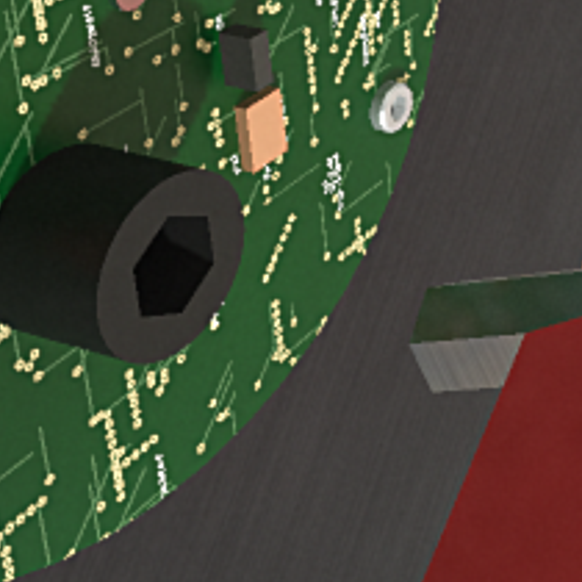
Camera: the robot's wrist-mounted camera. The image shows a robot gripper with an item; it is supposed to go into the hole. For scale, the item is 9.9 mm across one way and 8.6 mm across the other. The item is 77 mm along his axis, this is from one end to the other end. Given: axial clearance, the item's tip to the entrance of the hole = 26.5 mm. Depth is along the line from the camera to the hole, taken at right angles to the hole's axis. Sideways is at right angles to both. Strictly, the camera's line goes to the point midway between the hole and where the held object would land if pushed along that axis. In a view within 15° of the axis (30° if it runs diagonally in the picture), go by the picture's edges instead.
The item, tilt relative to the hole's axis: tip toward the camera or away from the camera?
Away
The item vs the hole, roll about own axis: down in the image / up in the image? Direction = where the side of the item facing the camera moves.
Down
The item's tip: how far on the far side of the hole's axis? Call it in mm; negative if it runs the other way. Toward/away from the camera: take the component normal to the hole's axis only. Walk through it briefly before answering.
Tip at (444, 335), hole at (174, 265)
Gap along the axis ≈ 26.5 mm
Pushed straight in, it lands at (198, 272)
Its miss has a component of 24.8 px away from the camera
Scale that way ≈ 7.29 px/mm
Offset = 24.8 / 7.29 = 3.4 mm
Final answer: 3.4
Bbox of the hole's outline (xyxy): [133, 215, 213, 317]
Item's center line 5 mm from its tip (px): (489, 331)
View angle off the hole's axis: 51°
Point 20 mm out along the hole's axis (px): (360, 313)
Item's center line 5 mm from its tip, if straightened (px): (493, 348)
